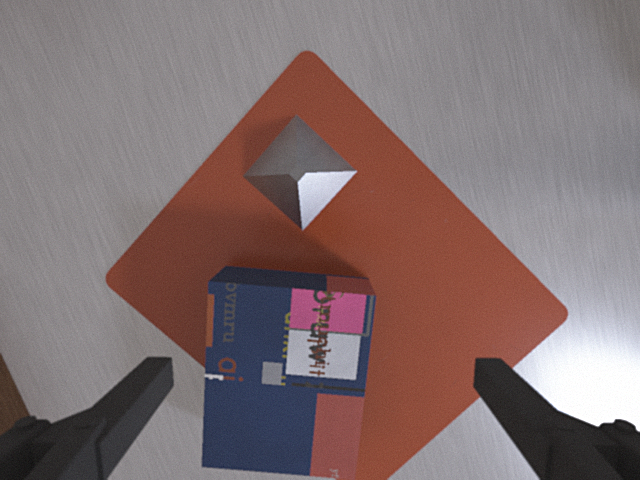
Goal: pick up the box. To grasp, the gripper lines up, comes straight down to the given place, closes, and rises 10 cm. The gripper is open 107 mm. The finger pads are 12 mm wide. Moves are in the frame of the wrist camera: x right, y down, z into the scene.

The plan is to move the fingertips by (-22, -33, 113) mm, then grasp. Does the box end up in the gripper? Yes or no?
No

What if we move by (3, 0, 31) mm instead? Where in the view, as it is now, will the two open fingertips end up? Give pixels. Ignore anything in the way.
(207, 346) and (451, 347)

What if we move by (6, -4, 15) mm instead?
(203, 349) and (473, 349)

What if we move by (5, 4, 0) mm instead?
(187, 381) and (488, 383)

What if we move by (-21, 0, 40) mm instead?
(162, 341) and (393, 341)

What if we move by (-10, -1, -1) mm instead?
(144, 370) and (447, 371)

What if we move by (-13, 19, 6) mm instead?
(144, 416) and (432, 417)

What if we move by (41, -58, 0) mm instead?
(287, 208) and (588, 208)
